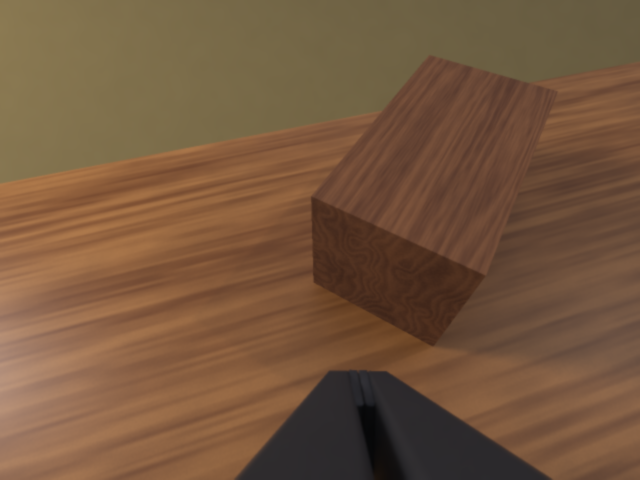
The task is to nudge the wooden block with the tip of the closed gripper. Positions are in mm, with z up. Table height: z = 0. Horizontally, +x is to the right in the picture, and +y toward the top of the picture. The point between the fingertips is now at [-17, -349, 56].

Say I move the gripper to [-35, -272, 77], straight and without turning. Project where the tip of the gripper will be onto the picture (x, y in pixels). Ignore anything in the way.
[299, 152]

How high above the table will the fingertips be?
77 mm

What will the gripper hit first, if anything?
Nothing

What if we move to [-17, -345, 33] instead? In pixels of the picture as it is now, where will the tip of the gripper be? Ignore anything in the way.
[350, 402]
